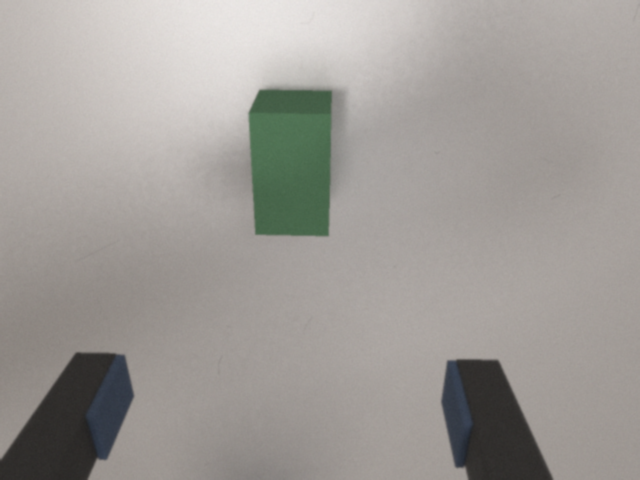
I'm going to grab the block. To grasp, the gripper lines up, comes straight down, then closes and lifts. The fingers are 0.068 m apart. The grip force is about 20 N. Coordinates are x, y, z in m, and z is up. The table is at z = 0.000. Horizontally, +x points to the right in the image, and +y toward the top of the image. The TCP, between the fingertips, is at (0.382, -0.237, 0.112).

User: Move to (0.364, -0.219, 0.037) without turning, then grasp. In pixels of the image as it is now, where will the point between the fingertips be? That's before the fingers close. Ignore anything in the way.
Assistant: (246, 166)

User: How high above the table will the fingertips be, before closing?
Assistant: 0.037 m

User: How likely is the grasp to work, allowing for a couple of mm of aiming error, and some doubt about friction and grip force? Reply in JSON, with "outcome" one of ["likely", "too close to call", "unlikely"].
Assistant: {"outcome": "unlikely"}

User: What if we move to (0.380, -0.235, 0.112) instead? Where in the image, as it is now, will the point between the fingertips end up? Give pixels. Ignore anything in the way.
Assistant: (273, 368)

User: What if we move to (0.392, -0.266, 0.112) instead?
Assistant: (331, 465)

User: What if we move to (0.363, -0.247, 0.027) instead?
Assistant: (253, 228)

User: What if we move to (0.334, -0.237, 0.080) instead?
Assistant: (115, 288)
